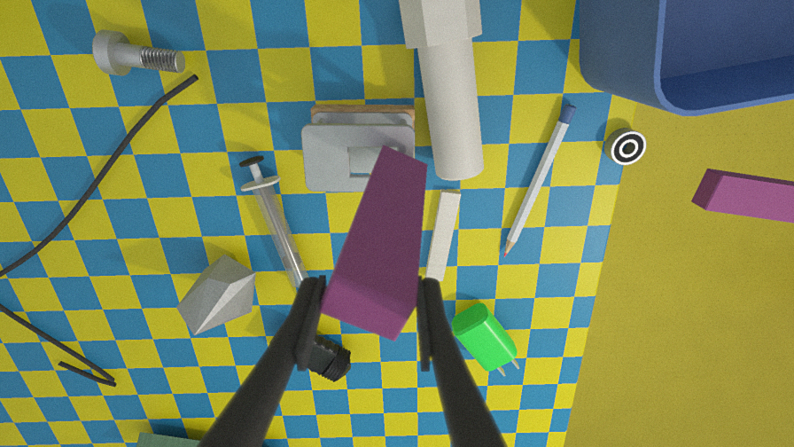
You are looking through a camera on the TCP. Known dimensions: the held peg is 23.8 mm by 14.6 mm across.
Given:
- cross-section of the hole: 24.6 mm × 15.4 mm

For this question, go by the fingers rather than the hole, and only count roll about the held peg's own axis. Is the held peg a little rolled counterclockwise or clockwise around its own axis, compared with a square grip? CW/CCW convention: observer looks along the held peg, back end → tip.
Clockwise
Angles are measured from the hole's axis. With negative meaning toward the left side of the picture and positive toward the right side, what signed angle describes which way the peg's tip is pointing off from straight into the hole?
+5°
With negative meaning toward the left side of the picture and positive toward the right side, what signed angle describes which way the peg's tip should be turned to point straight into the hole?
-5°
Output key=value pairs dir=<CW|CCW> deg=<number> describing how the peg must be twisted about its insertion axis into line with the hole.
dir=CCW deg=23
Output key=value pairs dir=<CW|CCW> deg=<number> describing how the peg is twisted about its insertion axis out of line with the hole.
dir=CW deg=23
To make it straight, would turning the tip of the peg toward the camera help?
No
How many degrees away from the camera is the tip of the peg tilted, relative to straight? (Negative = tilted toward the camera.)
-4°
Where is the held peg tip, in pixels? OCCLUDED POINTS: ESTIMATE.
(399, 166)
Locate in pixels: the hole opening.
(373, 162)
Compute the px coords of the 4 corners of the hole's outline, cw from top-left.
(348, 147), (397, 148), (396, 177), (349, 176)
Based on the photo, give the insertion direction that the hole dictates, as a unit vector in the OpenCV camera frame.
[-0.01, -0.43, 0.90]
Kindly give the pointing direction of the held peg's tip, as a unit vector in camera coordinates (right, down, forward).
[0.09, -0.48, 0.87]
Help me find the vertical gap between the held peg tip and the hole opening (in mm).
6.4
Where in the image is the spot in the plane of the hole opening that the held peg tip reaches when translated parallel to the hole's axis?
(399, 162)
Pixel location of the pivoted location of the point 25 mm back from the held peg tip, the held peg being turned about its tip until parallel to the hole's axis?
(400, 183)
